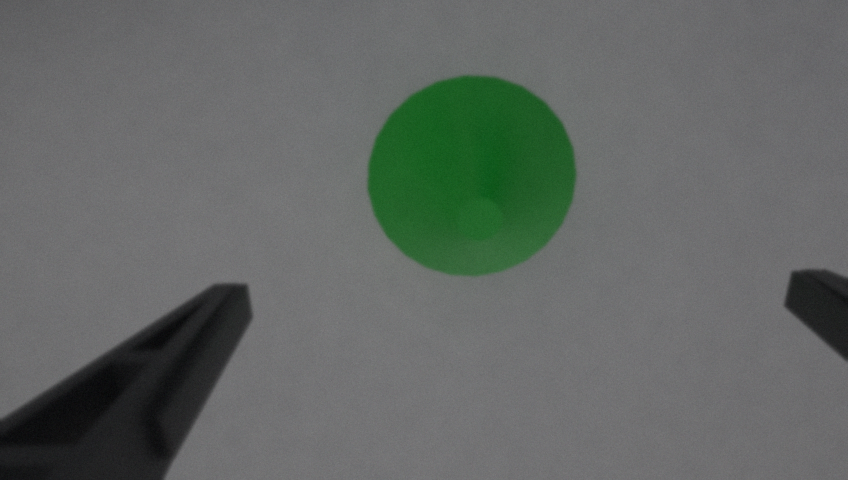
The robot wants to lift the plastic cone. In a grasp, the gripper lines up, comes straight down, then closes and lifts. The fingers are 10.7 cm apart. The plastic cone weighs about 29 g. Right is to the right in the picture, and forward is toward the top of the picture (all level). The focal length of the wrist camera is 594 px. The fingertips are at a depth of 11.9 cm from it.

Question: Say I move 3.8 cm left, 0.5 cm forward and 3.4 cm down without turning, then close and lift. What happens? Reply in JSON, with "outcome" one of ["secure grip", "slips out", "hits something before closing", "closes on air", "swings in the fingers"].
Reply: {"outcome": "slips out"}

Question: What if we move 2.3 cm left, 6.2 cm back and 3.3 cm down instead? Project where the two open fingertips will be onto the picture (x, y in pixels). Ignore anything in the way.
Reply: (228, 435) and (594, 428)

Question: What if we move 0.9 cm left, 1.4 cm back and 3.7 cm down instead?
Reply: (262, 281) and (664, 271)

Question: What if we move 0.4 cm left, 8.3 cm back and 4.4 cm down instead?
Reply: (305, 462) and (638, 457)
